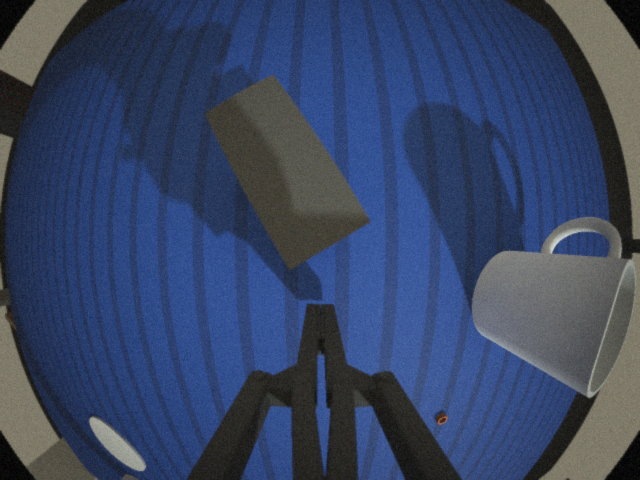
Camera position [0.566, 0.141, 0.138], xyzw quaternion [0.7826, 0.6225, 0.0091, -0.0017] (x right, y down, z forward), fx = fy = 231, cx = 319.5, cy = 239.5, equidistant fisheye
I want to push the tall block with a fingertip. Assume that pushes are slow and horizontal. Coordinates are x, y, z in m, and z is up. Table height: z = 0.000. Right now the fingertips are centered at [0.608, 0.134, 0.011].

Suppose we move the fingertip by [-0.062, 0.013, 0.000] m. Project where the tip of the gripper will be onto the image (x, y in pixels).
[317, 200]

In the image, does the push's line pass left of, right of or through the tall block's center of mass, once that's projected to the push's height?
Right of it

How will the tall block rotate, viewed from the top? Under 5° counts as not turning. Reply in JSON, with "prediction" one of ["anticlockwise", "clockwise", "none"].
{"prediction": "anticlockwise"}
